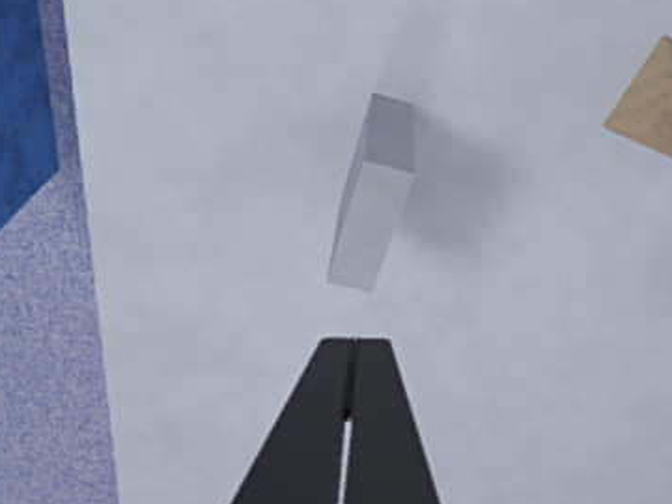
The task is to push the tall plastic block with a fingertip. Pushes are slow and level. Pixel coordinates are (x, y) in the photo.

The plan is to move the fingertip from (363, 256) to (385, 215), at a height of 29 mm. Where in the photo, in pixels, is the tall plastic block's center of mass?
(372, 188)

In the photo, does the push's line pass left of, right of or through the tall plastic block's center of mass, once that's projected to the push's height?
Right of it

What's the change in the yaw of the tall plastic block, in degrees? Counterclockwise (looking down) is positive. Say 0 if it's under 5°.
17
